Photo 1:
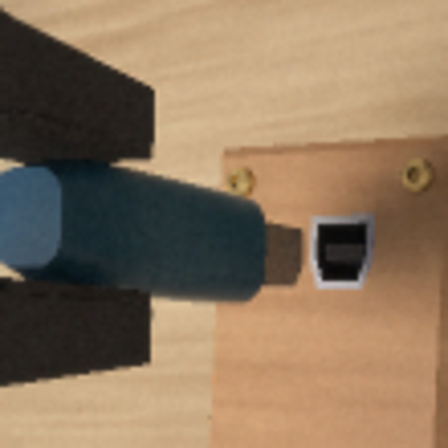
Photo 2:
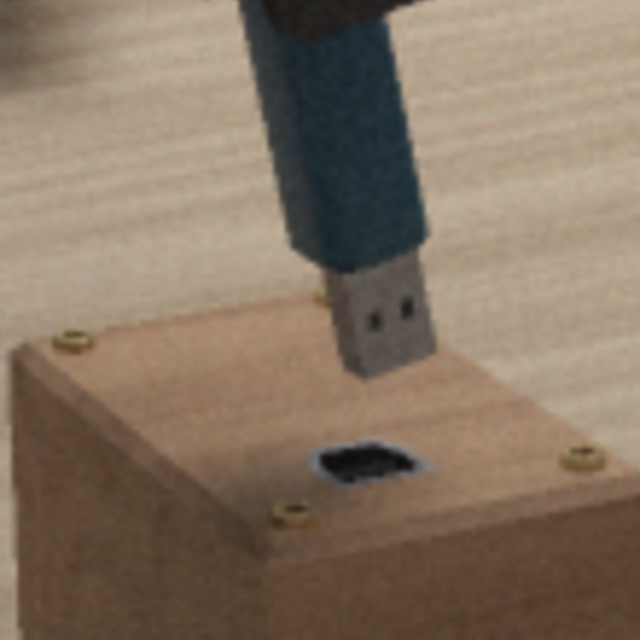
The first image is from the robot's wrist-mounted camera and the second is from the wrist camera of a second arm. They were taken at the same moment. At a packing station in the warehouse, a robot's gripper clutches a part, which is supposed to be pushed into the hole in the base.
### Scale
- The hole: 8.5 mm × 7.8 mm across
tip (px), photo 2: [383, 358]

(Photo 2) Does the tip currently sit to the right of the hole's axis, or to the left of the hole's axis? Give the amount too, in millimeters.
right, 1.9 mm
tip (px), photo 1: [277, 258]
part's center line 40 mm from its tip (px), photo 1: [75, 225]
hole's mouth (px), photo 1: [341, 252]
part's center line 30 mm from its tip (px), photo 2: [323, 66]
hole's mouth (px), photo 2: [364, 462]

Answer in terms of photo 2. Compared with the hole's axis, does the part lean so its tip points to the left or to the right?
right

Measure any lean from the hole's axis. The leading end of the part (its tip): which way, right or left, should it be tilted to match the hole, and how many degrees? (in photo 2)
Left, 10°

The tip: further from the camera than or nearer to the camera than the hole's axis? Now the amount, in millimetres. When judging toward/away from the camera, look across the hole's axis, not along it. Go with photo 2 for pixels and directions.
further, 3.0 mm

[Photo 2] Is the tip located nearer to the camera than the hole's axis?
no
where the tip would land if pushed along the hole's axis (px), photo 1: [322, 265]
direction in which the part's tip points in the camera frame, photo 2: [0.23, 0.91, 0.34]
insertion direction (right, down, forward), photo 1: [0.50, 0.02, 0.87]
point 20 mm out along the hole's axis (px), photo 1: [239, 235]
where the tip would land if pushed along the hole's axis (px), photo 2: [384, 450]

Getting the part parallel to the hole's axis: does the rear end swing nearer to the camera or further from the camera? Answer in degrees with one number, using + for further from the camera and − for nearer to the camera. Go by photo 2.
4

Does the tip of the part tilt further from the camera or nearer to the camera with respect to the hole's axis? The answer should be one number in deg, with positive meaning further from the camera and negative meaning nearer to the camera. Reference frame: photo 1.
11

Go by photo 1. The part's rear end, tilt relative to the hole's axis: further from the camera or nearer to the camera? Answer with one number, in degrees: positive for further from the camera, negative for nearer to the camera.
-11
